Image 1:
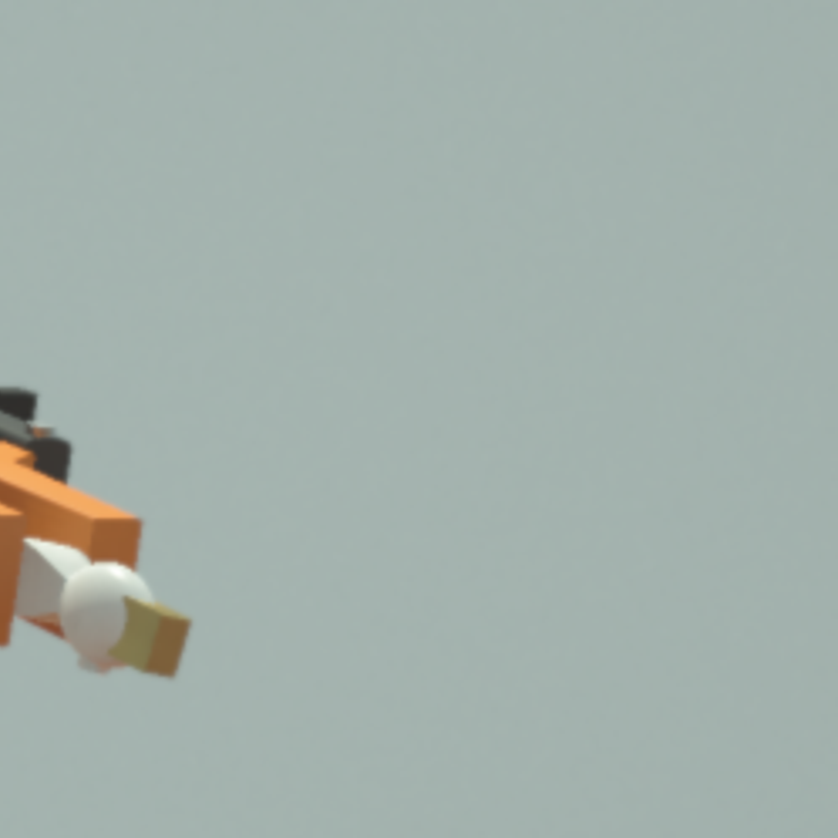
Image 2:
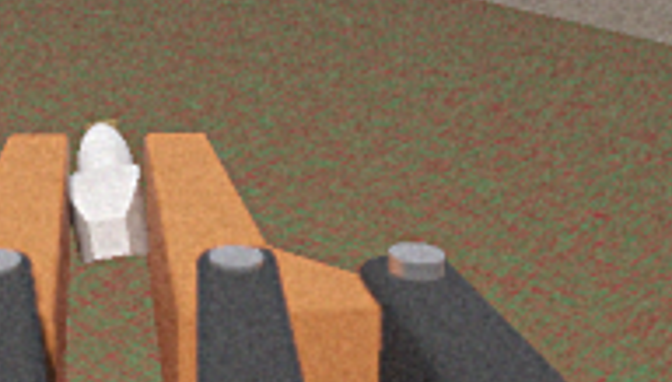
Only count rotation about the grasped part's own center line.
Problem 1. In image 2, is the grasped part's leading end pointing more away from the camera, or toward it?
Away
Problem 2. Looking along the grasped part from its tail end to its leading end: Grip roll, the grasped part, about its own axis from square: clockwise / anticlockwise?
Anticlockwise
